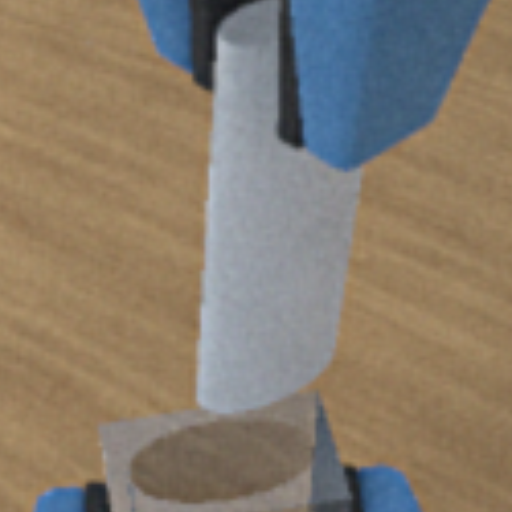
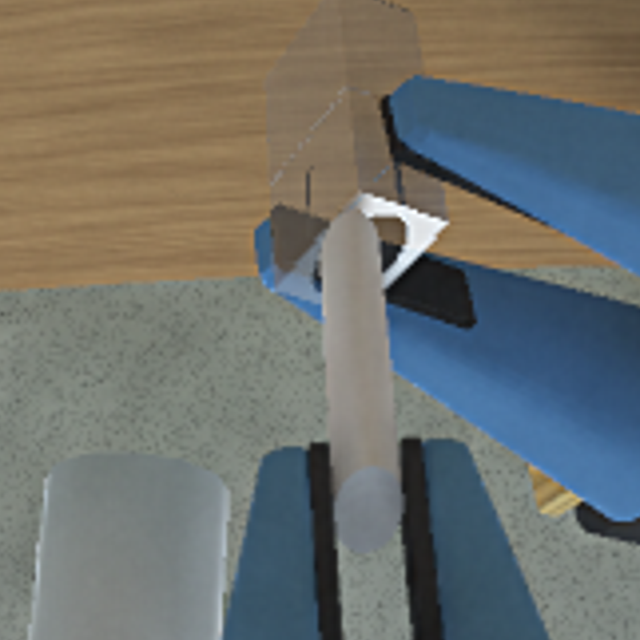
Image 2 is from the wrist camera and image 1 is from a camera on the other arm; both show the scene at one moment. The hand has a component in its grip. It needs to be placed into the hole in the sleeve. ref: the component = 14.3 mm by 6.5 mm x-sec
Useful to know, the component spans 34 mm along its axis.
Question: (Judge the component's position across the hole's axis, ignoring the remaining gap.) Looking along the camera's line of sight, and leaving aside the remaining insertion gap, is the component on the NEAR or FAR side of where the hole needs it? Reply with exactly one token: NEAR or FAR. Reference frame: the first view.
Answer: FAR
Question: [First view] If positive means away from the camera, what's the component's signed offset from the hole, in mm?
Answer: +5 mm
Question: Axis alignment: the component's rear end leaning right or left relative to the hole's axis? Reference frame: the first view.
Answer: Right
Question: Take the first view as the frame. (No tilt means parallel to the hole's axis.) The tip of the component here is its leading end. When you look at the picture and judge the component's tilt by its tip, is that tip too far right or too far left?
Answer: The tip is too far left.
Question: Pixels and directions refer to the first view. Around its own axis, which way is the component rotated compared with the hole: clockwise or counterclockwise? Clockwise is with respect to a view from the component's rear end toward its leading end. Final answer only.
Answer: Counterclockwise
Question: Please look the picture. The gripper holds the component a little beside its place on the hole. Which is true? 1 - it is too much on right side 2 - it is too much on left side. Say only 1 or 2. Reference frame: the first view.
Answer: 1
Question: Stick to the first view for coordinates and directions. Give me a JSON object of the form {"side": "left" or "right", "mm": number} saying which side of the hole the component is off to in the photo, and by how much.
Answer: {"side": "right", "mm": 4}
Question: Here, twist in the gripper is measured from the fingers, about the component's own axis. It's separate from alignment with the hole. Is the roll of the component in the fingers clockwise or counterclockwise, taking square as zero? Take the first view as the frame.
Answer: Clockwise
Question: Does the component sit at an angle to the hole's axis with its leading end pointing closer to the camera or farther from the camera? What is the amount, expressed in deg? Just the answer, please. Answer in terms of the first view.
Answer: Closer, 5°
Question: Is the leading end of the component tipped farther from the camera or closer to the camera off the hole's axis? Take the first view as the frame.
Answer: Closer
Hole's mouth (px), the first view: (222, 460)
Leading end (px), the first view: (267, 371)
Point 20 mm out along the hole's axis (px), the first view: (219, 297)
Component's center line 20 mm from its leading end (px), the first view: (288, 179)
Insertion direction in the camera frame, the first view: [0.03, 0.55, 0.83]
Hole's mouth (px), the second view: (359, 257)
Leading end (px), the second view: (350, 257)
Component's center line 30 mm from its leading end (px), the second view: (365, 476)
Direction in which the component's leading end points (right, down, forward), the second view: [-0.04, -0.82, 0.57]
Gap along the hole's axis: 5 mm
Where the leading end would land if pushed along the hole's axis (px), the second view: (346, 221)
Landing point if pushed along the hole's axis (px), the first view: (266, 410)
